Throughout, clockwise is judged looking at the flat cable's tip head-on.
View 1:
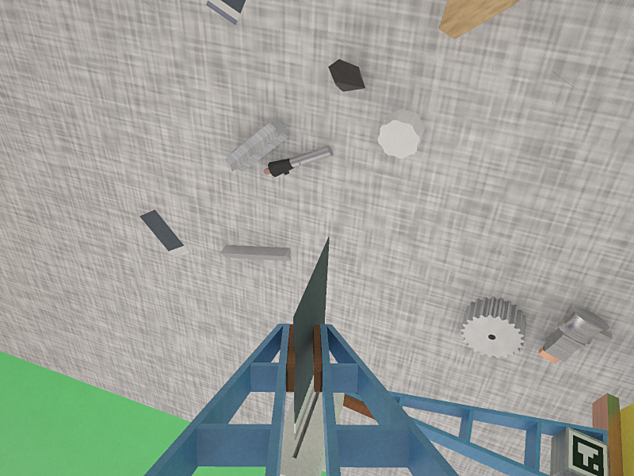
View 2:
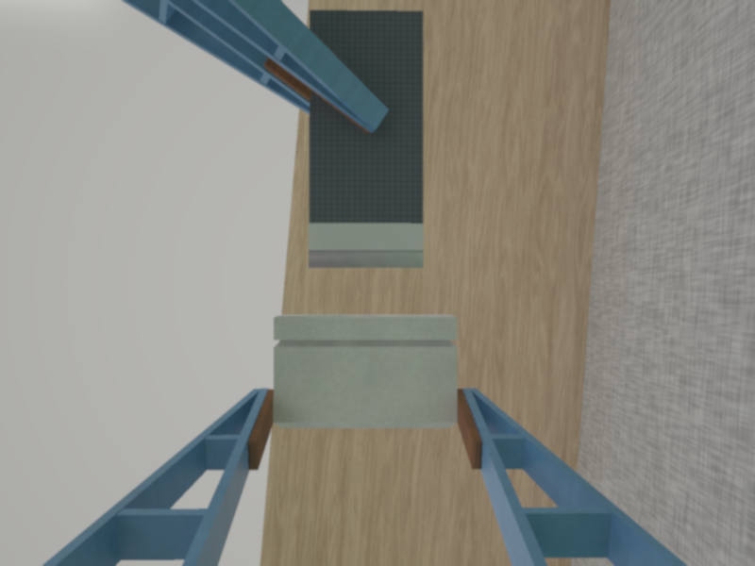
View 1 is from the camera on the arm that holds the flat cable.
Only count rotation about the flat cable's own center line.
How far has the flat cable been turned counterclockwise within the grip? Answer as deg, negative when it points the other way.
+18
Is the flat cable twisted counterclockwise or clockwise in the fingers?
Counterclockwise
